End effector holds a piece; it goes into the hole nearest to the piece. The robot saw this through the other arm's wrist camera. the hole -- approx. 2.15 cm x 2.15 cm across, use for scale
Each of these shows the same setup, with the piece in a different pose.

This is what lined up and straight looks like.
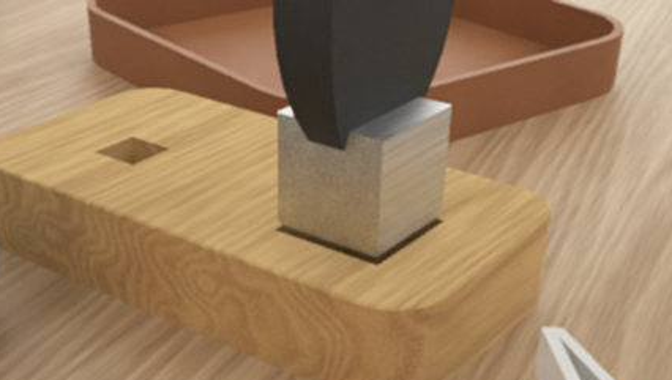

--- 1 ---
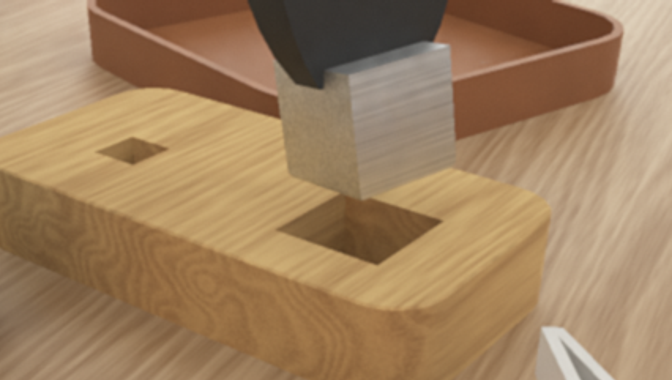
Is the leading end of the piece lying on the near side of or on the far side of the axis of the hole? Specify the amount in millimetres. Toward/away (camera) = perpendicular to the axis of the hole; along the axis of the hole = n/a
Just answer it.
far side, 2.1 mm

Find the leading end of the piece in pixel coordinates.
x=371, y=172

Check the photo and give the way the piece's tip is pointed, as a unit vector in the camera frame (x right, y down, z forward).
[0.11, 0.87, 0.48]
